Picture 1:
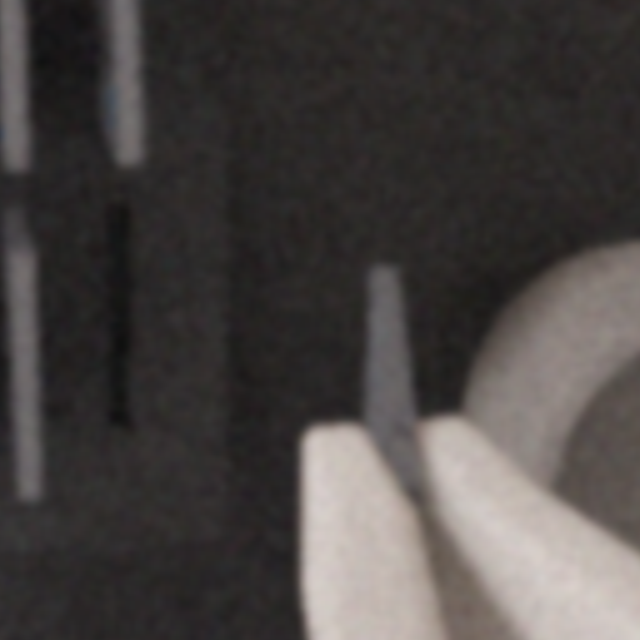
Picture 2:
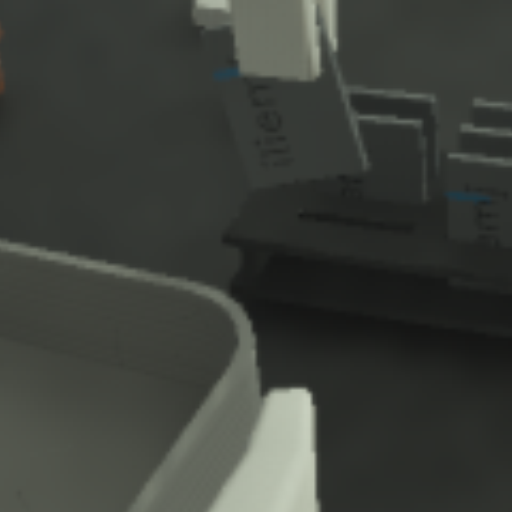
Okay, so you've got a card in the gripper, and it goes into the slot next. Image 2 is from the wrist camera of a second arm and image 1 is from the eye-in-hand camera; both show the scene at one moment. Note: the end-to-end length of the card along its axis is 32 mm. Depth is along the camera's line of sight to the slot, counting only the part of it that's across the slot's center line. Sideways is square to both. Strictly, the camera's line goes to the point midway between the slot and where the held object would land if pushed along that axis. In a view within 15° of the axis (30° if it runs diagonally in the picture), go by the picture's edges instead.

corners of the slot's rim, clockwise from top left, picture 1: [104, 205], [129, 204], [135, 431], [110, 433]
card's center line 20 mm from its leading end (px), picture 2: [278, 79]
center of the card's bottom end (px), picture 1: [379, 379]
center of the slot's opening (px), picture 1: [120, 320]
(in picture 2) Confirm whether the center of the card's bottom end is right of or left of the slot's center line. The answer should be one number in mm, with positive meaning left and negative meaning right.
8
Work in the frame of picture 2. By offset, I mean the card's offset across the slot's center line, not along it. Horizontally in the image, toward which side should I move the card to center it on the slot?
The right.
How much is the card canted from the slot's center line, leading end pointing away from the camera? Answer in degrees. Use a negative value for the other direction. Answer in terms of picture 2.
-14.6
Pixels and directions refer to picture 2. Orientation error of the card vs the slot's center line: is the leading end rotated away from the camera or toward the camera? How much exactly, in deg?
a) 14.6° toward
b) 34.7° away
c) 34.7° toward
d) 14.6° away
a
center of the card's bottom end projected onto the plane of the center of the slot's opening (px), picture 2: [320, 284]
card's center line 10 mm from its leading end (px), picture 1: [384, 442]
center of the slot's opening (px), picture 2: [355, 221]
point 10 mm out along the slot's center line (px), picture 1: [129, 347]
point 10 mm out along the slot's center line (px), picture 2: [352, 181]
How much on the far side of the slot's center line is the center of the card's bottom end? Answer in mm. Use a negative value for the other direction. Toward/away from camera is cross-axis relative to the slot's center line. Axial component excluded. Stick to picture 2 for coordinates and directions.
-20
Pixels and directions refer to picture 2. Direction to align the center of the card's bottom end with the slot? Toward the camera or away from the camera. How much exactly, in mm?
away, 20 mm
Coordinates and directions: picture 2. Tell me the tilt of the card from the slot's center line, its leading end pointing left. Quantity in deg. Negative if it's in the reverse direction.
-12.0
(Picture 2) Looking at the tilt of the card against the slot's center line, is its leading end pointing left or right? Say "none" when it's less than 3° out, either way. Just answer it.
right
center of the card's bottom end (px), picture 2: [310, 179]
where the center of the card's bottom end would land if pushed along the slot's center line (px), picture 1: [328, 308]
